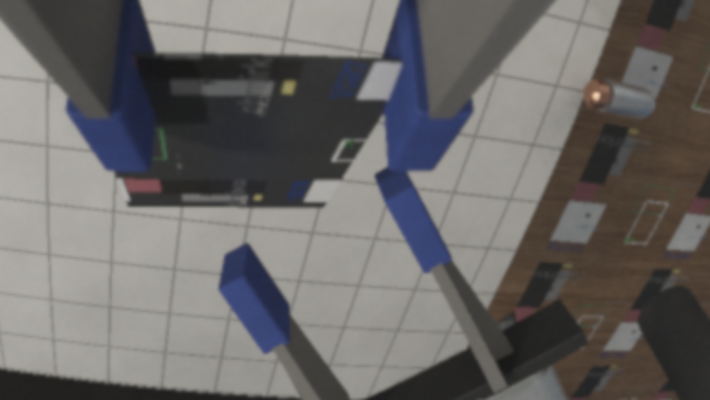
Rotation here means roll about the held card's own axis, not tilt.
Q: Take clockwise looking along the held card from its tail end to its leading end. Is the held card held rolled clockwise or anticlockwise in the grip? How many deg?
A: 1.4 degrees anticlockwise
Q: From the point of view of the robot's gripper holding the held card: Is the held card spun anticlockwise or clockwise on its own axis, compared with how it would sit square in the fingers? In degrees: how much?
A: 1.4 degrees anticlockwise
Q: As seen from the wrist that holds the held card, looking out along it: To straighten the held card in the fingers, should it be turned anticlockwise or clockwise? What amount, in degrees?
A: 1.4 degrees clockwise
